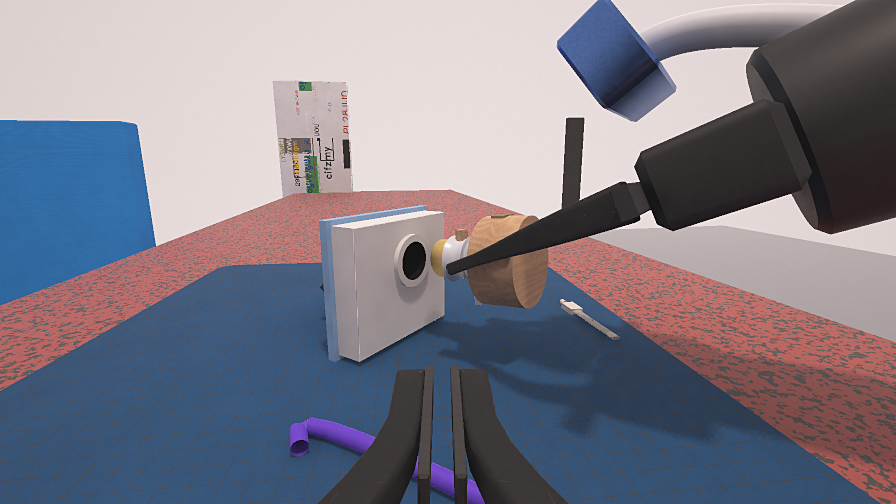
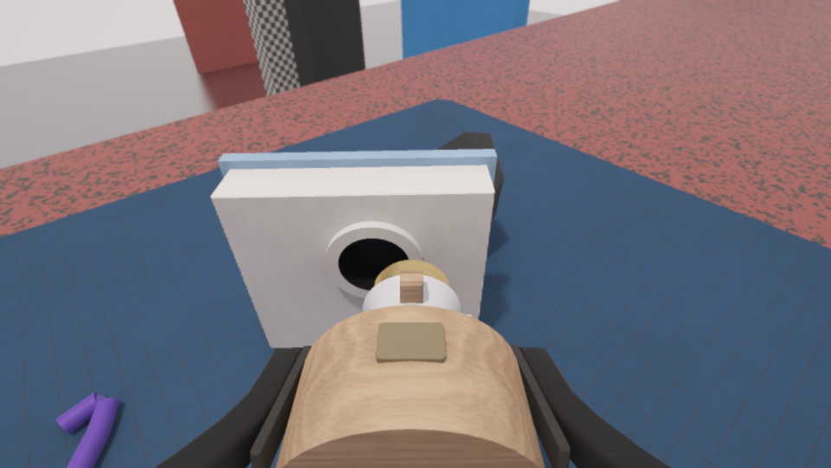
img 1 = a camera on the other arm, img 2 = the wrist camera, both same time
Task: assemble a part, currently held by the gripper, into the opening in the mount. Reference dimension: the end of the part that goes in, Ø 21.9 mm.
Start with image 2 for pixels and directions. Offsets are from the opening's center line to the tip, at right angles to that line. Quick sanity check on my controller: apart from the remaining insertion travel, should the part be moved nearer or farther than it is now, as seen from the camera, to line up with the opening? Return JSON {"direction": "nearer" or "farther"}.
{"direction": "farther"}
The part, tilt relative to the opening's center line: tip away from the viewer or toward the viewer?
Away
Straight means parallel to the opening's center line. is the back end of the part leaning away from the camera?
no
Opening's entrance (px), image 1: [414, 260]
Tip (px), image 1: [440, 257]
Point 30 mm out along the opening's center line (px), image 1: [458, 267]
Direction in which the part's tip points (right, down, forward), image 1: [-0.83, -0.03, 0.55]
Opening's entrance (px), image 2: [374, 266]
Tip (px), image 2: [411, 288]
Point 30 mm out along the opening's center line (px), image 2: [365, 346]
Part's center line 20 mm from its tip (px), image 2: [411, 341]
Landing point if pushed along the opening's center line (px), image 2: [411, 263]
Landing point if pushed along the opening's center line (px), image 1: [426, 255]
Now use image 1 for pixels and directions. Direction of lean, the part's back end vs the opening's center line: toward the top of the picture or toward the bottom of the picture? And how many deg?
4 deg up
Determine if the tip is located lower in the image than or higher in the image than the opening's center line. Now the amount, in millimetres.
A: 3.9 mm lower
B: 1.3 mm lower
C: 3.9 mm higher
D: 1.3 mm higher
C
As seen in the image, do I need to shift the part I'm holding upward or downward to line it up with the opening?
downward
